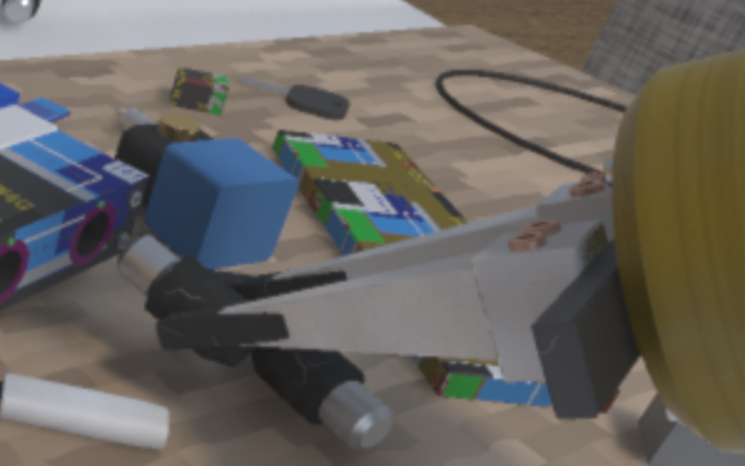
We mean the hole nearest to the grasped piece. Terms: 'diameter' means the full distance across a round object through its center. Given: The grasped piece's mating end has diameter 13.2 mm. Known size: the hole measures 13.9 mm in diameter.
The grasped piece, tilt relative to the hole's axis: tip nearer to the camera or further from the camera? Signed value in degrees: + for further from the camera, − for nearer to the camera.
-7
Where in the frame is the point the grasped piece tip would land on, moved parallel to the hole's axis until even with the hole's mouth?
(92, 229)
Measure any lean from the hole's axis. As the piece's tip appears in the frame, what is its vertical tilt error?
Tip tilted up
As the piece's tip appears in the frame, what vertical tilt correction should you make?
Tip tilted down
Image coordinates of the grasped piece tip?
(129, 250)
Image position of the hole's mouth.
(92, 234)
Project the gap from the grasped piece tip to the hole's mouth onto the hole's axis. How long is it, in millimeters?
12.6 mm
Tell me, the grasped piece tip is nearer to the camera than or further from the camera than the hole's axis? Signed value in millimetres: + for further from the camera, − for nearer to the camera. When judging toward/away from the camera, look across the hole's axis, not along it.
-1.7
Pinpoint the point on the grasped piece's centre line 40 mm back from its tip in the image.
(248, 349)
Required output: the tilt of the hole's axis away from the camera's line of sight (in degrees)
63°
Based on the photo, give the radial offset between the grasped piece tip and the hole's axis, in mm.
2.1 mm
